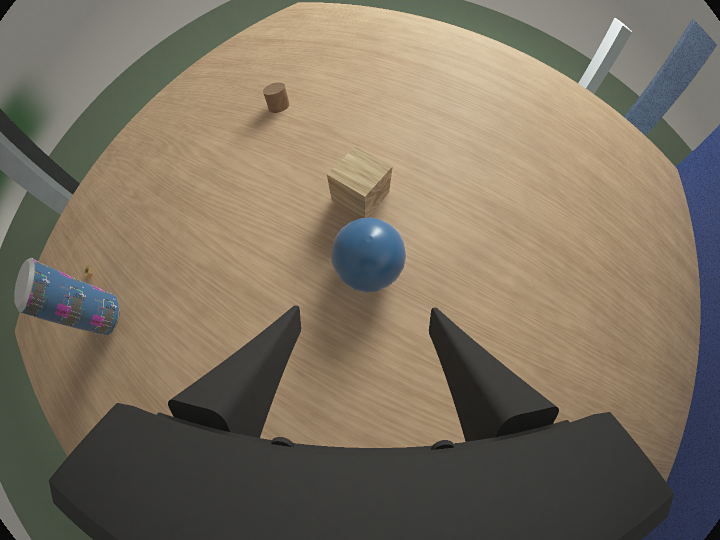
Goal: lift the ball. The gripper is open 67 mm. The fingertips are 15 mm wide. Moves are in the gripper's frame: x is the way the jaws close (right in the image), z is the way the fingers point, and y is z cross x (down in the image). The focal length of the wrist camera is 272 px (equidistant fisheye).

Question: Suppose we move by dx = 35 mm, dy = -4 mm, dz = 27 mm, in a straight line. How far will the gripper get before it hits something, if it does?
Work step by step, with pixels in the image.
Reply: Path of the gripper's tip: (365, 320) to (422, 294)
Height above the table: 95 mm to 75 mm
Nothing is in the way.
Answer: All the way

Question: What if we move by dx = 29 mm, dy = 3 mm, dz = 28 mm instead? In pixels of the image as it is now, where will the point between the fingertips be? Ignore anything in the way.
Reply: (413, 303)

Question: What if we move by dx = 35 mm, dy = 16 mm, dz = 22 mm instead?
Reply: (422, 326)

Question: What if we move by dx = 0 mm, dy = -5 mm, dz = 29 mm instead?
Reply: (365, 290)

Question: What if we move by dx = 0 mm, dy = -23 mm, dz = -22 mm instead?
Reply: (365, 295)
